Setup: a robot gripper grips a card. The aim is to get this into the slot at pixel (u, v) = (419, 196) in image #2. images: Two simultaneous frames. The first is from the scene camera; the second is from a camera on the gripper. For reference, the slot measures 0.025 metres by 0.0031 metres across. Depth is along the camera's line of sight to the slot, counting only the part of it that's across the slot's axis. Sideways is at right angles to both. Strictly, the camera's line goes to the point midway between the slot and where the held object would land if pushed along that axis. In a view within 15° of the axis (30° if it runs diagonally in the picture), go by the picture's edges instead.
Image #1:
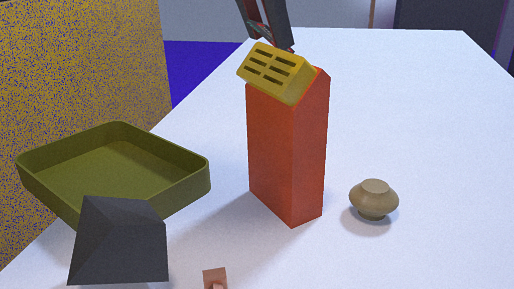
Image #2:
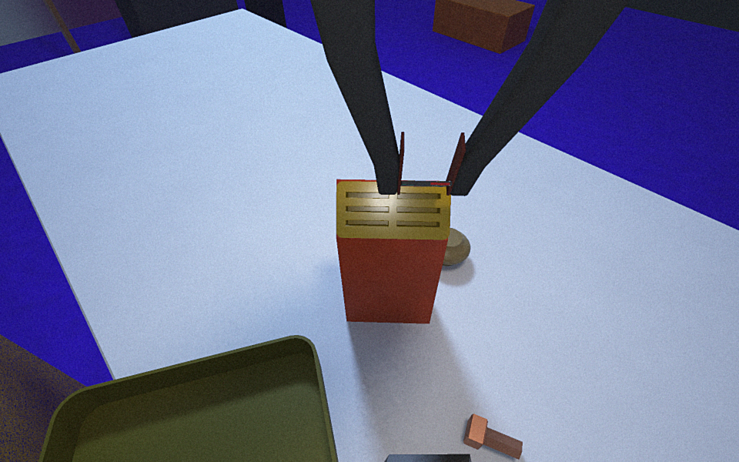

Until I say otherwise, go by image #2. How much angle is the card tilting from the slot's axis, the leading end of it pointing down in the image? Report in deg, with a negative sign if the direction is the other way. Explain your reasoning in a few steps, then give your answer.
Leading end at (420, 184)
30 mm back along its center line: (426, 183)
If it were straight, that would be at (426, 182)
The difference has a component of 0.7 px down in the image
At about 2.1 px/mm, that's 0.7 / 2.1 = 0.3 mm
Its tail end leans asin(0.3 / 30) = 1° that way, so its leading end points up in the image
Answer: -1
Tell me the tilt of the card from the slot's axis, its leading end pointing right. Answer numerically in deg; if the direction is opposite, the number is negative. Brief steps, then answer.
Leading end at (420, 184)
30 mm back along its center line: (426, 183)
If it were straight, that would be at (426, 182)
The difference has a component of 0.3 px left
At about 2.09 px/mm, that's 0.3 / 2.09 = 0.1 mm
Its tail end leans asin(0.1 / 30) = 0° that way
Answer: 0
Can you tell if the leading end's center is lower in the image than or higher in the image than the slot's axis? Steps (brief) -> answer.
Leading end at (420, 184), slot at (419, 196)
Gap along the axis ≈ 6.5 mm
Pushed straight in, it lands at (419, 185)
Its miss has a component of 10.9 px up in the image
Scale that way ≈ 1.73 px/mm
Offset = 10.9 / 1.73 = 6.3 mm
Answer: higher
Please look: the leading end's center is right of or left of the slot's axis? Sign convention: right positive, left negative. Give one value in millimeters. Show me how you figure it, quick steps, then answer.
Leading end at (420, 184), slot at (419, 196)
Gap along the axis ≈ 6.5 mm
Pushed straight in, it lands at (419, 185)
Its miss has a component of 0.3 px right
Scale that way ≈ 1.73 px/mm
Offset = 0.3 / 1.73 = 0.2 mm
Answer: 0.2
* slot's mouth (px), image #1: (285, 61)
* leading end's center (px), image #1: (284, 49)
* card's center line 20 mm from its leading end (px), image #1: (267, 33)
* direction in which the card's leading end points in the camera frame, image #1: [0.65, 0.40, 0.64]
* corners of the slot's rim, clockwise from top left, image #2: (397, 193), (440, 193), (440, 199), (397, 198)
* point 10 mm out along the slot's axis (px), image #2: (420, 195)
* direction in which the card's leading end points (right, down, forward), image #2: [0.04, -0.10, 0.99]
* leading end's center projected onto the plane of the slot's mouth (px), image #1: (289, 54)
